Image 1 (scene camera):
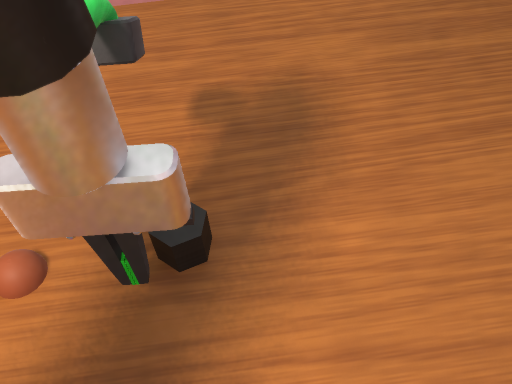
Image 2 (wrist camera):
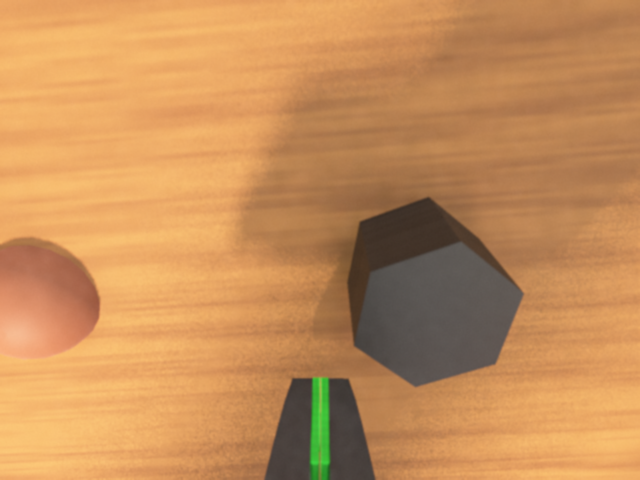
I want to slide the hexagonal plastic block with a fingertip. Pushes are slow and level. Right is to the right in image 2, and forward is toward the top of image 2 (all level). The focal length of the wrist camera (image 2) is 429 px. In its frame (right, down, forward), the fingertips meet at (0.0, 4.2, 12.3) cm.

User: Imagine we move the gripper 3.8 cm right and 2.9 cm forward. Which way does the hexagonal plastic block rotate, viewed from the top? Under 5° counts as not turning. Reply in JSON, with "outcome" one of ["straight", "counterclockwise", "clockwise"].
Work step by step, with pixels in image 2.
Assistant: The push goes from (320, 385) to (465, 299).
In image 2, it goes mostly right.
The center of mass is at (422, 287).
The push's line passes below the center of mass.
Pushing right, below the center of mass, turns it counterclockwise.
Answer: {"outcome": "counterclockwise"}
